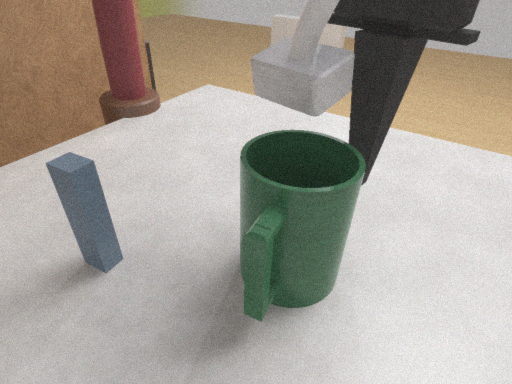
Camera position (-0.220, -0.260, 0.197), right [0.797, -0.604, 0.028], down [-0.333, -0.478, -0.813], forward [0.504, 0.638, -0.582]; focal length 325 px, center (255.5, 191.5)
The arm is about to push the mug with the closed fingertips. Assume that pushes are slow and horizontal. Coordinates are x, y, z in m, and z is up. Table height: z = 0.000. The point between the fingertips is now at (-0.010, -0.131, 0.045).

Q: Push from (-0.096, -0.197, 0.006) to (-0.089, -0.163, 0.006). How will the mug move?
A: It slides, and turns counterclockwise by about 20° (seen from above).

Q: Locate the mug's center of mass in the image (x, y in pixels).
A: (290, 230)
